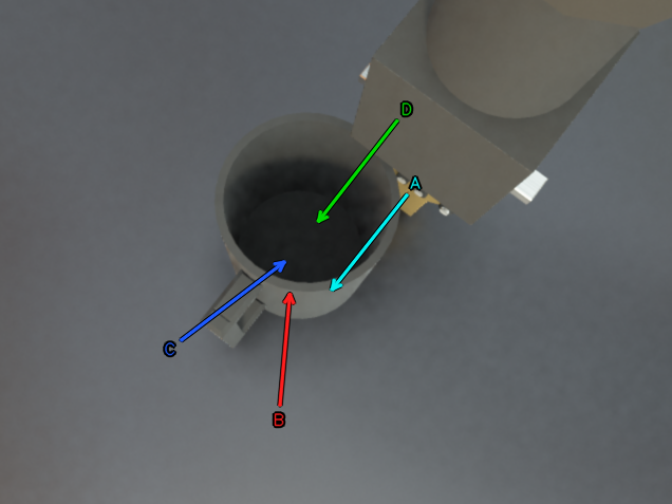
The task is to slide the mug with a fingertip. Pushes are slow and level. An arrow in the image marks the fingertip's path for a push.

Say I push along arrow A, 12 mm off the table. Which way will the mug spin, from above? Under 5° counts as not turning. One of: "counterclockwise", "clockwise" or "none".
clockwise

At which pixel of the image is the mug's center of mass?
(294, 242)

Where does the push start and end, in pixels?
From (406, 195) to (332, 289)
